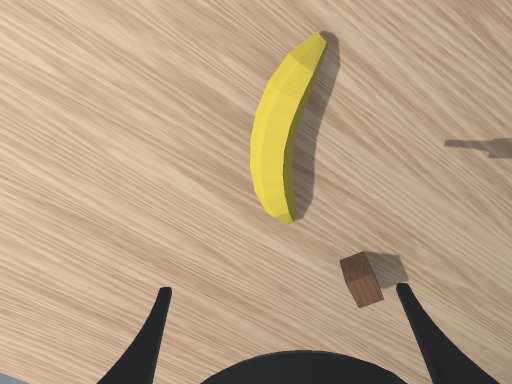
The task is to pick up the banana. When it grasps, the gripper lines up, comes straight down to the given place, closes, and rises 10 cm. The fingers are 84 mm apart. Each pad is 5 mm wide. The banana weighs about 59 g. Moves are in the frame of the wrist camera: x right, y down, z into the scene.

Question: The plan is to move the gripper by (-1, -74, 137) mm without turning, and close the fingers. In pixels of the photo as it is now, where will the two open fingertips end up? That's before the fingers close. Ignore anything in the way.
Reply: (210, 139) and (329, 137)

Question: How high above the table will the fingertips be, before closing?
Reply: 6 mm

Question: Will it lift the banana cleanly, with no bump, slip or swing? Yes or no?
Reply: Yes

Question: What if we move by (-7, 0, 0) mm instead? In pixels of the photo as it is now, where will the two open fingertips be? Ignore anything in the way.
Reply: (152, 290) and (376, 286)

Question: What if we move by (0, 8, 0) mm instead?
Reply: (171, 312) and (396, 309)

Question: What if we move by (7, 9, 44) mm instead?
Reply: (205, 287) and (379, 284)

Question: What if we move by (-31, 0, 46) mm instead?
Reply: (127, 268) and (300, 265)

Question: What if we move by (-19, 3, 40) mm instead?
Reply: (149, 277) and (328, 274)

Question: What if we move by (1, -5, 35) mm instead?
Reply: (189, 260) and (372, 257)
